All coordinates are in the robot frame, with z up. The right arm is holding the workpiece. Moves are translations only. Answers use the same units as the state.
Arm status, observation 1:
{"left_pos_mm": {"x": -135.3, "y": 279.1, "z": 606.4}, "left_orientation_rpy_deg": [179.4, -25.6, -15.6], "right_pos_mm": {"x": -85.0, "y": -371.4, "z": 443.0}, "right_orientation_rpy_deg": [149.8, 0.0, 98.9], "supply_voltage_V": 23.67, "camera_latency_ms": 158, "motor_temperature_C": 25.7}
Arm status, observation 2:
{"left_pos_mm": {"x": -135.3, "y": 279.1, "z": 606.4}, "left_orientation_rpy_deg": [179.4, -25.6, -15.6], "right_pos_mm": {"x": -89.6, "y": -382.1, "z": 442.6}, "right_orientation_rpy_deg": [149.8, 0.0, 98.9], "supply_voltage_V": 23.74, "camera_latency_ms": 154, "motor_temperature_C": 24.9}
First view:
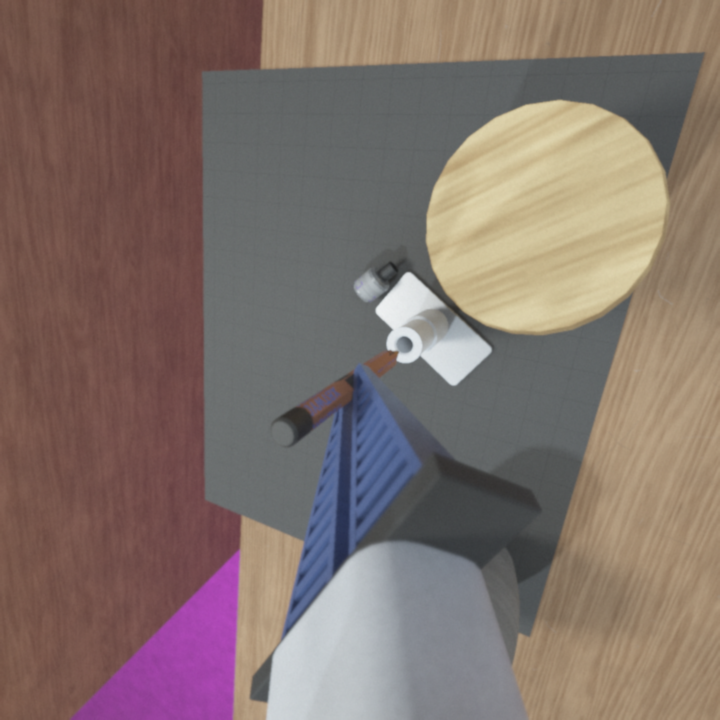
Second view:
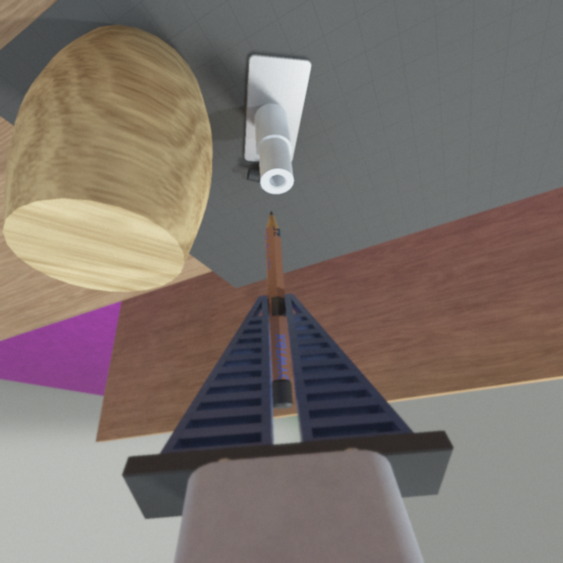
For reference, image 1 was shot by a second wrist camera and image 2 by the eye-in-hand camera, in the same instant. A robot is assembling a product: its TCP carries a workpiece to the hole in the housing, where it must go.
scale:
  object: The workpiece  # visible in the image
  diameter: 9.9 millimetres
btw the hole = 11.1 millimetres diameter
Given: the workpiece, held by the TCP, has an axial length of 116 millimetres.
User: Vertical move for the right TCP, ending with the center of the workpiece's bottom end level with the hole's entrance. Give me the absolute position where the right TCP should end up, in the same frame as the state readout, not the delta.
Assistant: {"x": -89.6, "y": -382.1, "z": 414.0}
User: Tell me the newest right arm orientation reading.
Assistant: [149.8, 0.0, 98.9]
